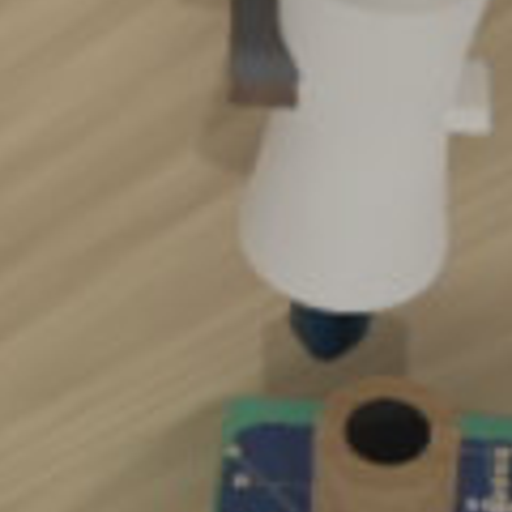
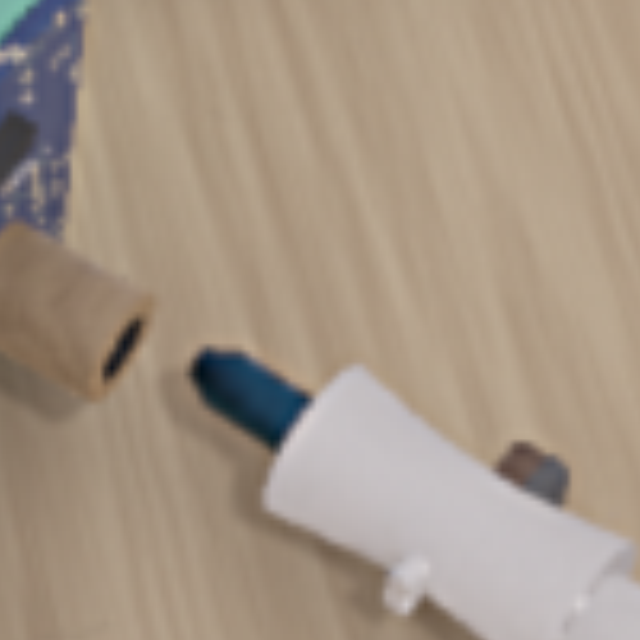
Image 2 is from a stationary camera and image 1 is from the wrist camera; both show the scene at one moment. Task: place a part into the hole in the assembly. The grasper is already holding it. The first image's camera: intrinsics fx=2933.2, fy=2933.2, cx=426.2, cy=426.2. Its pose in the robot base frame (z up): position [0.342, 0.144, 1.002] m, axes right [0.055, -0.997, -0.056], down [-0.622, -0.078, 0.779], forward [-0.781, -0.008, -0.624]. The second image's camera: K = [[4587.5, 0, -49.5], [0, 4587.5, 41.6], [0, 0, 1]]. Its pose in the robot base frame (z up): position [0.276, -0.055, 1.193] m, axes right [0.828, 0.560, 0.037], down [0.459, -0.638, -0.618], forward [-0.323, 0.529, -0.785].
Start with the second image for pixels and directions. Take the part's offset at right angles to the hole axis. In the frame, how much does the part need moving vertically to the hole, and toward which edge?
2.3 mm, toward the bottom edge

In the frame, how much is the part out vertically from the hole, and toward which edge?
2.3 mm, toward the top edge

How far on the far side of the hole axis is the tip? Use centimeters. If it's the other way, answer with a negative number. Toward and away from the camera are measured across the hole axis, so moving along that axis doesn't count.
0.58

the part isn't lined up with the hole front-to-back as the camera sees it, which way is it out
back, away from the camera

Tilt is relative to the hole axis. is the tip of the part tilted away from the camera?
yes

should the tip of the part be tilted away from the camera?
no

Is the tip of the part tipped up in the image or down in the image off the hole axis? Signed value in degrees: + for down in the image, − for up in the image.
-3.5

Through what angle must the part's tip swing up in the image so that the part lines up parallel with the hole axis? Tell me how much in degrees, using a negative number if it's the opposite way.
-3.5

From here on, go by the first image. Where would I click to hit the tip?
(325, 345)

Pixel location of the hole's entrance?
(387, 431)

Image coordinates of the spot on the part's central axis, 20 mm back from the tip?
(354, 158)

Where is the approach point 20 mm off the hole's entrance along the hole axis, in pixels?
(400, 249)

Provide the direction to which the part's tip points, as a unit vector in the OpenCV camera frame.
[-0.13, 0.61, 0.78]

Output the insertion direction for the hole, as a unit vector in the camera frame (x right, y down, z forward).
[-0.05, 0.62, 0.78]

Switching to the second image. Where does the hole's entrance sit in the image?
(122, 349)

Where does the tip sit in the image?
(197, 361)

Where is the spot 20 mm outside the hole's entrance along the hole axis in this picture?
(321, 463)

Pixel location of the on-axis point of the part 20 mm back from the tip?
(385, 485)

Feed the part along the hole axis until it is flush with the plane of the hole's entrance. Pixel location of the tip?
(150, 334)

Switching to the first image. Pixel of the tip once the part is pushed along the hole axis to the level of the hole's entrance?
(323, 387)

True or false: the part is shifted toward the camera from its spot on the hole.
False

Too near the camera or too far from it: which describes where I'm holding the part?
Too far from it.
